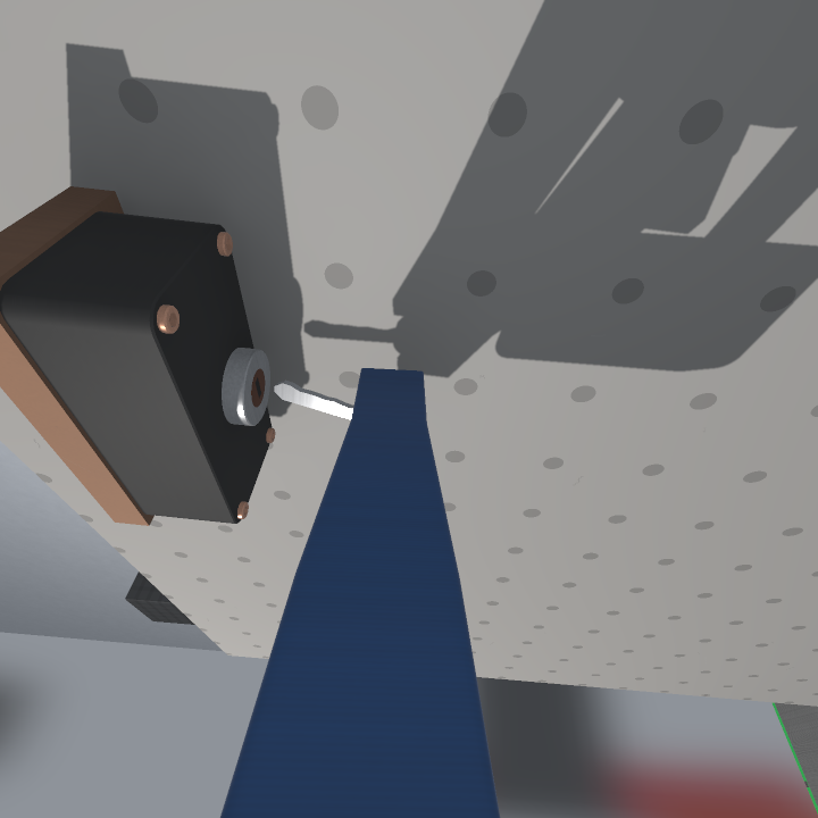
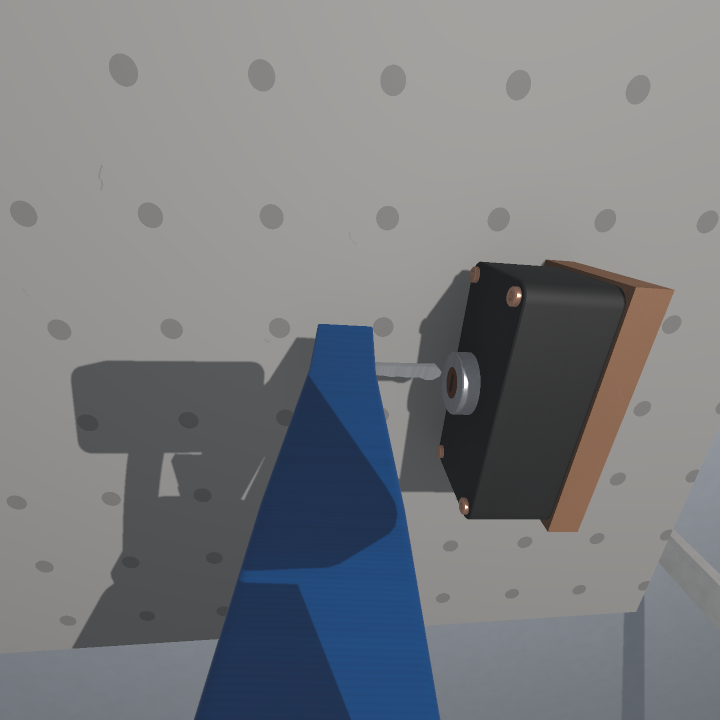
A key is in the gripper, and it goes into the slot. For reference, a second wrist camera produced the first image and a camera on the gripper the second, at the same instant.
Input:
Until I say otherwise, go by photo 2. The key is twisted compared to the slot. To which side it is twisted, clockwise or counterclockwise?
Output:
Clockwise
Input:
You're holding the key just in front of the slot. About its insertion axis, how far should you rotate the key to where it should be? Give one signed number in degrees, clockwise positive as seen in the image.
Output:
-12°
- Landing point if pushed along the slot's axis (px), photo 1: (263, 385)
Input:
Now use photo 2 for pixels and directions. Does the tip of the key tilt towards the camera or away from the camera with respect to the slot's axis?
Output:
Away
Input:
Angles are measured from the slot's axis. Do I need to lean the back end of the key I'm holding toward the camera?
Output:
No.
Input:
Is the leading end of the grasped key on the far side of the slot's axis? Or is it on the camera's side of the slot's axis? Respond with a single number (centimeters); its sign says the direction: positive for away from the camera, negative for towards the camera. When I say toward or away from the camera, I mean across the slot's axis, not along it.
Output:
0.24
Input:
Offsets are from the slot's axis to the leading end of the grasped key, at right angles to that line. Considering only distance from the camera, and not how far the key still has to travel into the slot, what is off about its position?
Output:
It is too far from the camera
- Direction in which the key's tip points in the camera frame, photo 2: [0.96, 0.03, 0.29]
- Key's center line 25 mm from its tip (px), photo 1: (342, 407)
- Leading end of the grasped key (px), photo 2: (439, 372)
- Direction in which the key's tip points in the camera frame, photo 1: [-0.96, -0.28, 0.07]
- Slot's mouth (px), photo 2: (451, 382)
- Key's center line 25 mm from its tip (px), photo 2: (384, 371)
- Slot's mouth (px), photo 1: (258, 388)
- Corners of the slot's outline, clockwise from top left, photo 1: (257, 376), (261, 393), (259, 399), (255, 382)
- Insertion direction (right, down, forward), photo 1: [-0.99, -0.11, -0.01]
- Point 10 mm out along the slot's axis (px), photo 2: (428, 381)
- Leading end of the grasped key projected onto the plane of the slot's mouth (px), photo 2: (450, 372)
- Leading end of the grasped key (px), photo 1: (275, 387)
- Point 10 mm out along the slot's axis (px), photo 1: (287, 391)
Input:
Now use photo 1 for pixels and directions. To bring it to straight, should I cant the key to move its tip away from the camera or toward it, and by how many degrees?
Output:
Tip toward the camera, 5°
